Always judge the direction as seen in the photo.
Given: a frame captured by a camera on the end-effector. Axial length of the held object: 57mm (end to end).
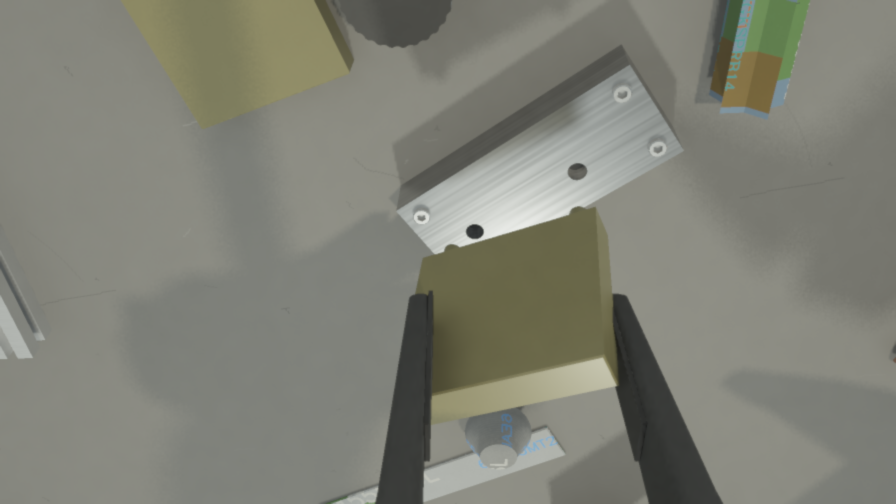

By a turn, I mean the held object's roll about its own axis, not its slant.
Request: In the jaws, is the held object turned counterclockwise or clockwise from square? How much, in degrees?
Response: Counterclockwise, 25°
